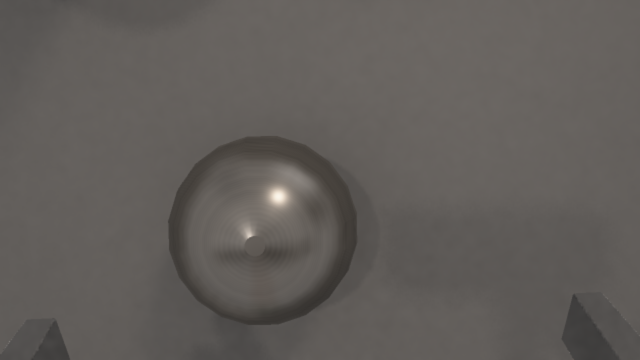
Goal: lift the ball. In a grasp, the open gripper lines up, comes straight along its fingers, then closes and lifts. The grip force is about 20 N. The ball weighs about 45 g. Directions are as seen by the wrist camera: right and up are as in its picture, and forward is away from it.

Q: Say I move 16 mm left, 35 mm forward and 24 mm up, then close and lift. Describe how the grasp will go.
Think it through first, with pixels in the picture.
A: Open fingertips: [69, 209] and [444, 193]
Their height above the table: 36 mm
Way in: clear.
The fingers overlap it by 20 mm from their tips.
Width at the pads: 49 mm
Once gripped, the pads press on it about 15° from head-on.
Weight: about 45 g
Center of mass: [264, 228]
The pads can hold that.
Answer: It's held firmly, and lifts cleanly.

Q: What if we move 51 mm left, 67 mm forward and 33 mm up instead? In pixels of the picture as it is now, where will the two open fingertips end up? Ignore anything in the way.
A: [7, 174] and [314, 161]

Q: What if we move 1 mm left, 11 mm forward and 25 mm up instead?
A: [84, 211] and [539, 190]
